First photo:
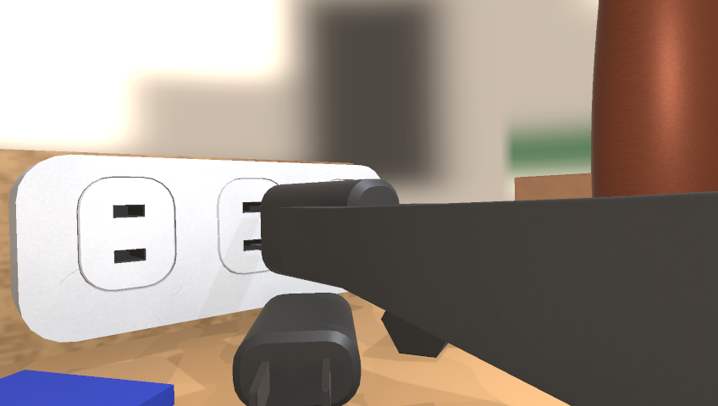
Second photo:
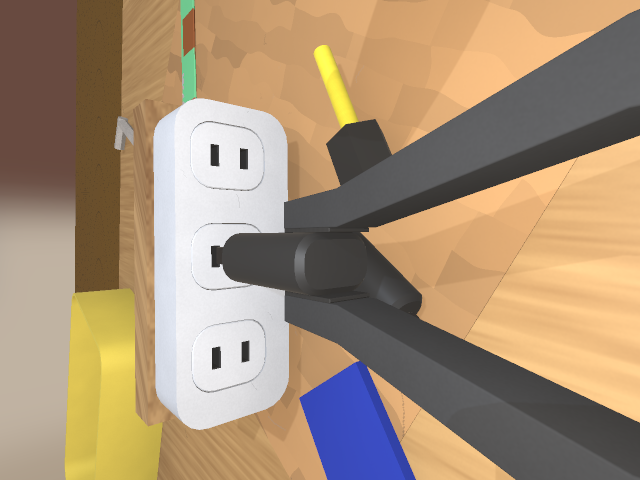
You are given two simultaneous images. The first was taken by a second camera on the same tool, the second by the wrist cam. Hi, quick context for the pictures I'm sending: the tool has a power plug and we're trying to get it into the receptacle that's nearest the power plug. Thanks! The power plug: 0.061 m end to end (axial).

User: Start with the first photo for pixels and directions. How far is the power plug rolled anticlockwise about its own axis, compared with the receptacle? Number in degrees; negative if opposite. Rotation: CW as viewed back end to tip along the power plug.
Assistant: 0
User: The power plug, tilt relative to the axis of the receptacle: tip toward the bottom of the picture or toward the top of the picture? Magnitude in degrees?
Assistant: 0 deg
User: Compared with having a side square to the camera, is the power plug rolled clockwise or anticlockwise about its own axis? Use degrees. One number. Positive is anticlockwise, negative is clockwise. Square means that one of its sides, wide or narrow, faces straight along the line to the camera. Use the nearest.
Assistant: +7
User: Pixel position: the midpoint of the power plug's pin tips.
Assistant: (257, 226)
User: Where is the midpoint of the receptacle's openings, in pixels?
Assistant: (254, 225)
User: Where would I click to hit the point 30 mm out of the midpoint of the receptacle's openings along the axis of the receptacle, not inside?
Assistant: (303, 229)
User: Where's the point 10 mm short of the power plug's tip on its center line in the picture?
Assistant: (272, 228)
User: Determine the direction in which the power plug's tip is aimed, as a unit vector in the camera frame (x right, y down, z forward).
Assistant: [-0.64, 0.00, 0.77]
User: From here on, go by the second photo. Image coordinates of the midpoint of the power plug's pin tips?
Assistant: (232, 254)
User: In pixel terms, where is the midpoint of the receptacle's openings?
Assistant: (230, 255)
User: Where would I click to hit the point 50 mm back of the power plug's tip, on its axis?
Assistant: (312, 261)
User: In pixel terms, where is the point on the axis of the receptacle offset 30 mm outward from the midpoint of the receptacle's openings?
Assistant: (272, 259)
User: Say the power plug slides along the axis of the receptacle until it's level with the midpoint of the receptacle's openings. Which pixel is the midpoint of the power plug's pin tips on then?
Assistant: (231, 254)
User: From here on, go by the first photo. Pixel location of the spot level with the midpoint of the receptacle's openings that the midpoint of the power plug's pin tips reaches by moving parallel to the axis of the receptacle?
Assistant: (255, 226)
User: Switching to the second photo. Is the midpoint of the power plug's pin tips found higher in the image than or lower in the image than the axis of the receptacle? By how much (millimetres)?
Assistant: Higher, 0.6 mm
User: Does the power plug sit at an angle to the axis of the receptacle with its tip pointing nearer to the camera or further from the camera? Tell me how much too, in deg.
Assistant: 0 deg
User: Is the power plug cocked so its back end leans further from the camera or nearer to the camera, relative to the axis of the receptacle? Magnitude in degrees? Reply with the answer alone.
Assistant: 0 deg
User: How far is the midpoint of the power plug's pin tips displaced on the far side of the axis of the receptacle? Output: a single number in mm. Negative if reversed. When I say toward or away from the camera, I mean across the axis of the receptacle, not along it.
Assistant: +0.2
